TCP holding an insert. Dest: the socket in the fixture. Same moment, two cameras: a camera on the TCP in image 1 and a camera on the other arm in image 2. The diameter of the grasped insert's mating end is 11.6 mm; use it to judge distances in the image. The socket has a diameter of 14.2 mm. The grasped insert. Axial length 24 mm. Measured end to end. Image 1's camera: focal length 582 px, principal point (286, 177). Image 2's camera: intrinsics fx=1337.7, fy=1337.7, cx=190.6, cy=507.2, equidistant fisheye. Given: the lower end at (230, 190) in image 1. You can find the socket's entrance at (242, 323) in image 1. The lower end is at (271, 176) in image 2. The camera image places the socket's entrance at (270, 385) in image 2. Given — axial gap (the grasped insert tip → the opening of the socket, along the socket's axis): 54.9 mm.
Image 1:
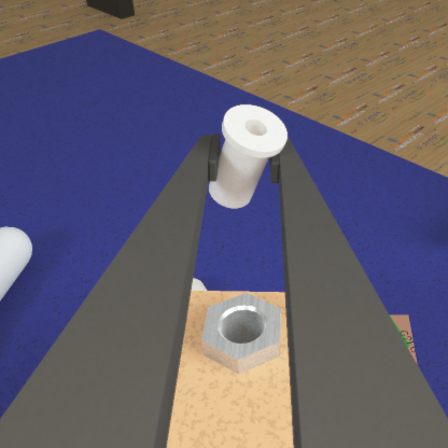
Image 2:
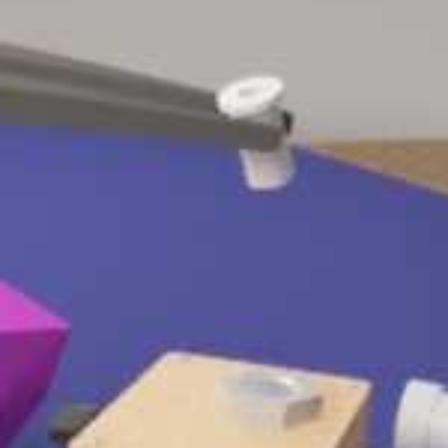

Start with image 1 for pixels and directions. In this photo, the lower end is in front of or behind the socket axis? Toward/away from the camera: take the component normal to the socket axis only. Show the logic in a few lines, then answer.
Image 1: lower end at (230, 190), socket at (242, 323)
Image 2: lower end at (271, 176), socket at (270, 385)
Let g be the gap along the axis, d the offset away from image 1's camera, and s the offset to the right in image 1
s ≈ -0.4 mm
In image 1 it looks 34.4 mm out along the axis: 0.67 g + 0.74 d = 34.4
In image 2 it looks 51.8 mm out along the axis: 0.94 g - 0.02 d - 0.34 s = 51.8
Solving: g = 54.9 mm, d = -3.2 mm
Answer: in front

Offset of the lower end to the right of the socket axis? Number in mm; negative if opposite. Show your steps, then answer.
Lower end at (230, 190), socket at (242, 323)
Gap along the axis ≈ 54.9 mm
Pushed straight in, it lands at (241, 331)
Its miss has a component of 1.2 px to the left
Scale that way ≈ 3.14 px/mm
Offset = 1.2 / 3.14 = 0.4 mm
Answer: -0.4

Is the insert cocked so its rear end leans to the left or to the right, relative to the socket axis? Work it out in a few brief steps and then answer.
Lower end at (230, 190)
20 mm back along its center line: (251, 138)
If it were straight, that would be at (224, 124)
The difference has a component of 25.3 px to the right
At about 4.11 px/mm, that's 25.3 / 4.11 = 6.2 mm
Its rear end leans asin(6.2 / 20) = 18° that way, so its lower end points to the left
Answer: right

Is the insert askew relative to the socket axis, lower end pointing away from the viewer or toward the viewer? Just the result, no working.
away
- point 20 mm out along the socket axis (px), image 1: (238, 278)
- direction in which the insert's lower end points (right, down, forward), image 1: [-0.32, 0.65, 0.69]
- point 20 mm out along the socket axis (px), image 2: (275, 312)
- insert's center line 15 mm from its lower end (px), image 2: (258, 123)
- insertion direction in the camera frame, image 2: [-0.04, 0.90, 0.43]
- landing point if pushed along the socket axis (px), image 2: (258, 384)
